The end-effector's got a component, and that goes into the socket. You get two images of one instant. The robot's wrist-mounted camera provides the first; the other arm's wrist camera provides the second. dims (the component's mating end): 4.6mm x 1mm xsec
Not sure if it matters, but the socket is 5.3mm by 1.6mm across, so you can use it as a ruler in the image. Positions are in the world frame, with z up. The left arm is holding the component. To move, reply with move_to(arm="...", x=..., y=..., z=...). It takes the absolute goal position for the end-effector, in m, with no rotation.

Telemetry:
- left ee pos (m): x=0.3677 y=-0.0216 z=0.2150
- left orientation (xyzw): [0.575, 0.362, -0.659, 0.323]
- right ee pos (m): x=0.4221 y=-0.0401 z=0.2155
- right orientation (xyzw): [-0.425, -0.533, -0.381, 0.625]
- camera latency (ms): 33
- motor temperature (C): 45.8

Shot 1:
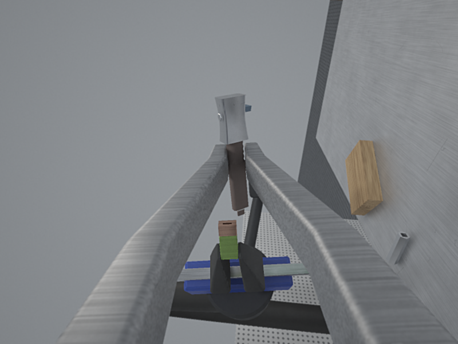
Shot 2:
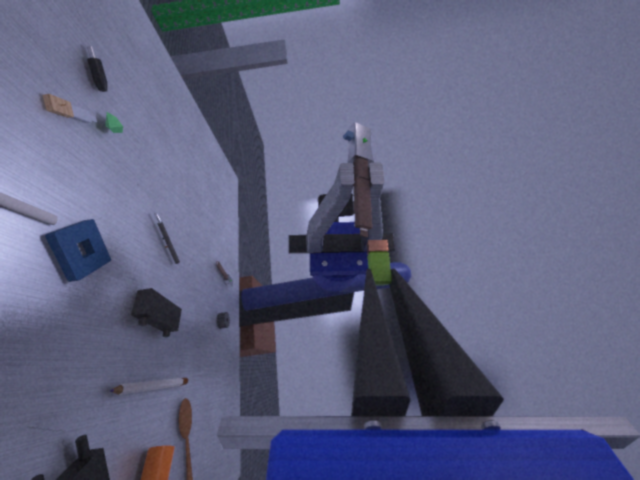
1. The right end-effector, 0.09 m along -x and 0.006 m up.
move_to(arm="right", x=0.3321, y=-0.0401, z=0.2215)
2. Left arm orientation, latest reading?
[0.575, 0.362, -0.659, 0.323]
